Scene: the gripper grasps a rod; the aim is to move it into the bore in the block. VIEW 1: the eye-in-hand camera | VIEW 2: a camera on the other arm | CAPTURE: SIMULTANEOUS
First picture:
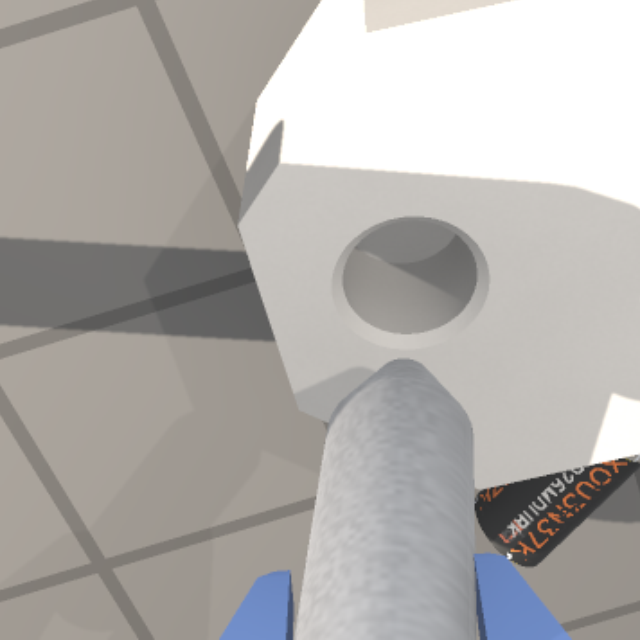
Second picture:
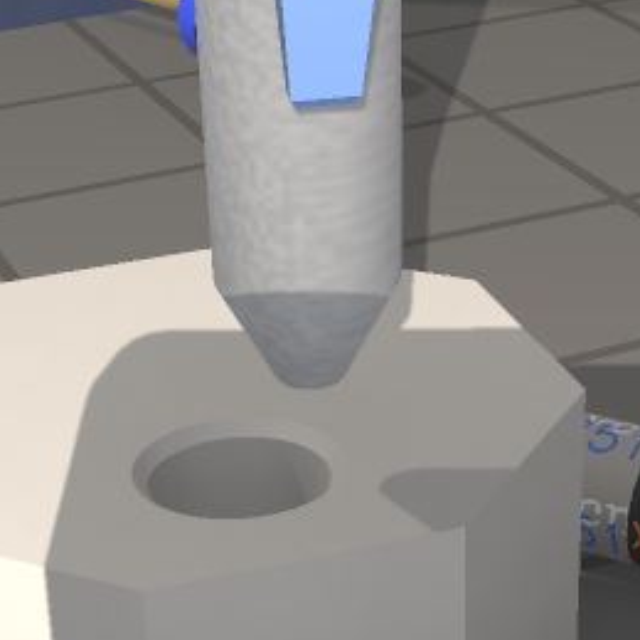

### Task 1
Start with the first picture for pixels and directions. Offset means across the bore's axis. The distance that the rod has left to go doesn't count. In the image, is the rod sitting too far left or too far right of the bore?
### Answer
Left
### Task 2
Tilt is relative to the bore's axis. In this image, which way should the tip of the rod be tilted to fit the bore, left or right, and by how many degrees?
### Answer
Left, 6 degrees
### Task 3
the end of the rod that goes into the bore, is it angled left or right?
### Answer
right
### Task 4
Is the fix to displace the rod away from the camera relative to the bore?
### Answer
No
